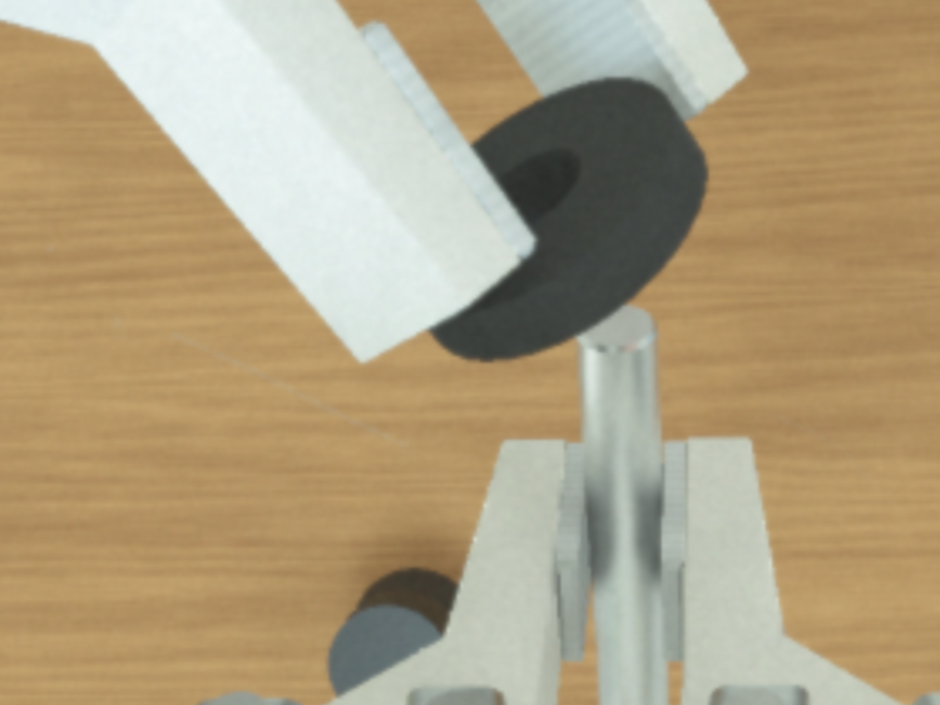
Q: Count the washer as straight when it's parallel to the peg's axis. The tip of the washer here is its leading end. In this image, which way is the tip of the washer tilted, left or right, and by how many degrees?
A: Right, 29 degrees
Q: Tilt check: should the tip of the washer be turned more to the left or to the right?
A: left
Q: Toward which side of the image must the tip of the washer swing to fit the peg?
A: Left
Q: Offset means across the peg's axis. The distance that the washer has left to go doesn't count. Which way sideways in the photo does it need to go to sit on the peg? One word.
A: right
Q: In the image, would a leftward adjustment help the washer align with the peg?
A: No
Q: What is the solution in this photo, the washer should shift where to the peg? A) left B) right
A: B
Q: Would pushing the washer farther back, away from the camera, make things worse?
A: No
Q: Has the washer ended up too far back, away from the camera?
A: No
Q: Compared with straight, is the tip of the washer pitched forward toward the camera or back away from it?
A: The tip is pitched back away from the camera.
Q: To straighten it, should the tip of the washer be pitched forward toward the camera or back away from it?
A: The tip should be pitched forward toward the camera.
